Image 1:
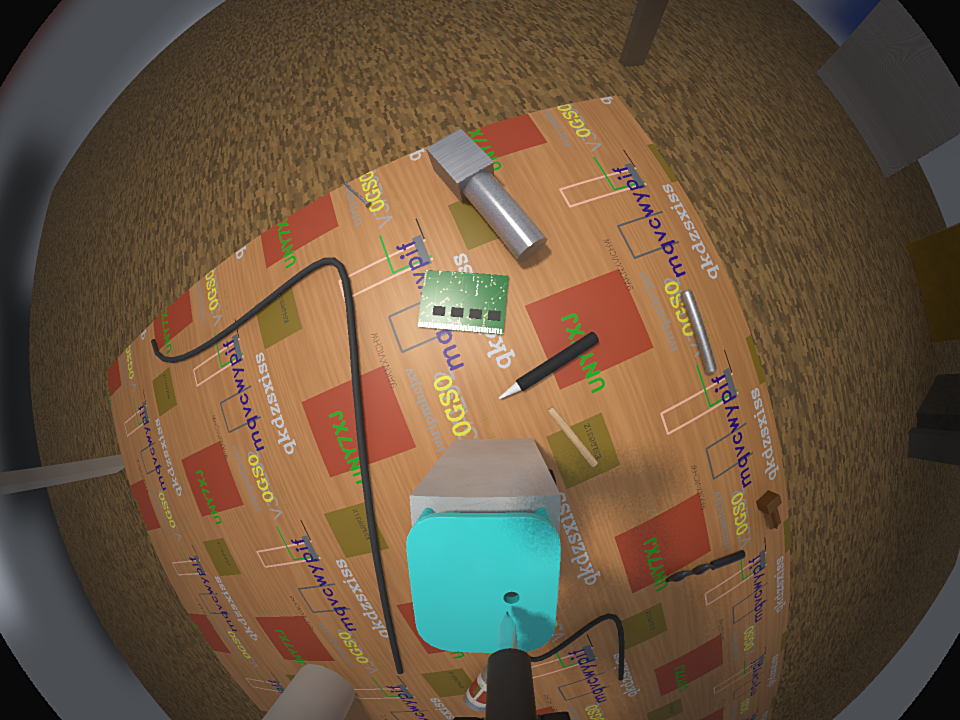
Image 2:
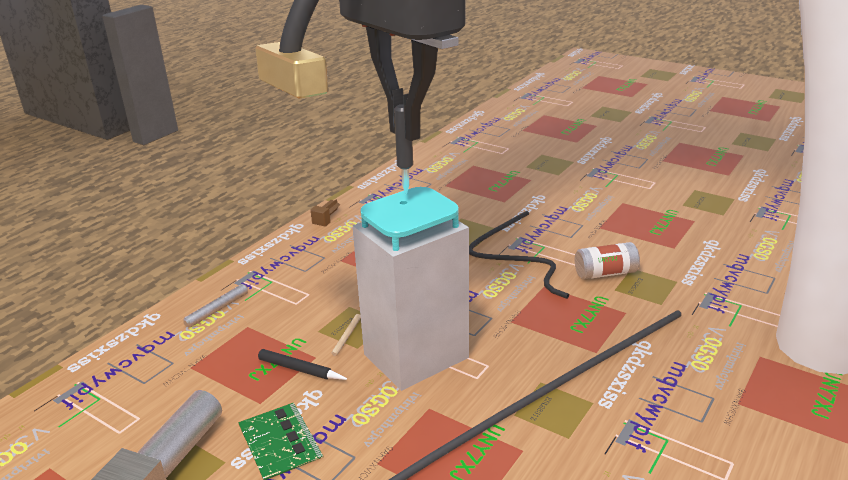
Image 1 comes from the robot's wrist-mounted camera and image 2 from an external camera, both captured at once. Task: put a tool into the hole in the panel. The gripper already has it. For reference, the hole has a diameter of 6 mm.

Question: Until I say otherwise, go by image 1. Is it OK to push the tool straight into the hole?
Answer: No. Move the tool 2 mm right and 2 mm closer to the camera. Then slide it straight in.
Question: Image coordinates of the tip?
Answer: [506, 612]
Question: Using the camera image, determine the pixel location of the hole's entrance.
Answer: [511, 597]
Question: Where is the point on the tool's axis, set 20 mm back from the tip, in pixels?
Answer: [508, 650]
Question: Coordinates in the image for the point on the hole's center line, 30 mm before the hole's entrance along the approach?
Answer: [512, 651]
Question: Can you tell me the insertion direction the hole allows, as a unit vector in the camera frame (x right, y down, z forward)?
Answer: [0.07, 0.05, 1.00]
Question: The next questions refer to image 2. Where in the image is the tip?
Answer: [406, 194]
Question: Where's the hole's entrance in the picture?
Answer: [403, 202]
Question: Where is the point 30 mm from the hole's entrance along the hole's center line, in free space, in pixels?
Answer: [401, 167]
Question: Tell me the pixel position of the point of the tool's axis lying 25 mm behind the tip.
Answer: [405, 164]
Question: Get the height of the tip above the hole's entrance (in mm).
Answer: 7
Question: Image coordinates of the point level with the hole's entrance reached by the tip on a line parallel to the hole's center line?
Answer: [406, 202]
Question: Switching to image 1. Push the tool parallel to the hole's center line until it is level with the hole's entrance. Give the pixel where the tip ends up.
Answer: [506, 601]
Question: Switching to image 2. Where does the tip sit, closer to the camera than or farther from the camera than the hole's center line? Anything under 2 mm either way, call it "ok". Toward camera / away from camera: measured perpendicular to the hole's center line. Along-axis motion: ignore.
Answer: ok
